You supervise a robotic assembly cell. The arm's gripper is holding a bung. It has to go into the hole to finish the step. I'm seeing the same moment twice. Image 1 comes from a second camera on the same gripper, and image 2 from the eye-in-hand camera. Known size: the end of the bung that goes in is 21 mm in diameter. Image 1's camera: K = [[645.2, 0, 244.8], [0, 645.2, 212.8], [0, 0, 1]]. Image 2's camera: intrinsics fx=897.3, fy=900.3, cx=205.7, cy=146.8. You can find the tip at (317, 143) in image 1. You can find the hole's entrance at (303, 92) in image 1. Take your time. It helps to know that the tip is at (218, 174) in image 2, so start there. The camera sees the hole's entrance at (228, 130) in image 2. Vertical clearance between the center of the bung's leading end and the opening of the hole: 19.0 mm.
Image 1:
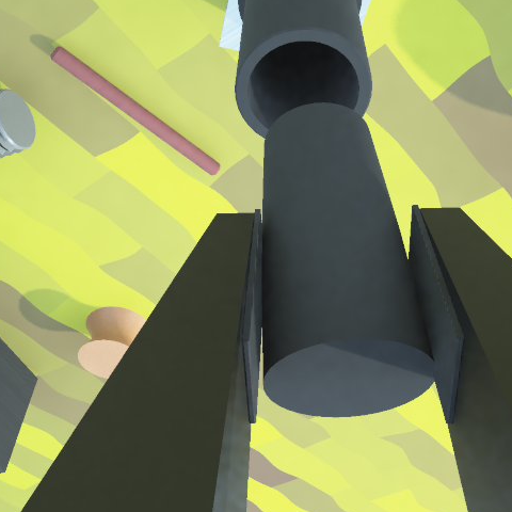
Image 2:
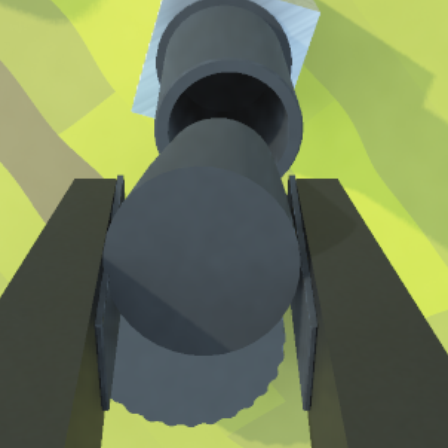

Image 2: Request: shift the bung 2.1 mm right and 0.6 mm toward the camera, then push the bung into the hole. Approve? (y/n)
No. Swing the bung's back end 3° right and 9° away from the camera, pivoting on its tip. Then make that move, and push it straight in.
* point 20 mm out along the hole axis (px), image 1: (305, 151)
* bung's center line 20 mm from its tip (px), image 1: (329, 234)
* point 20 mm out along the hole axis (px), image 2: (231, 172)
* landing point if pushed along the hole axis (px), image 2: (217, 134)
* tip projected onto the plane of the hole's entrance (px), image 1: (313, 88)

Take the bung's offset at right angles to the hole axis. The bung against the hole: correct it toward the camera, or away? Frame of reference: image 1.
away

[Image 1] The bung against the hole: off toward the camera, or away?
toward the camera

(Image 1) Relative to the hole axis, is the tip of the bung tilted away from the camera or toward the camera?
toward
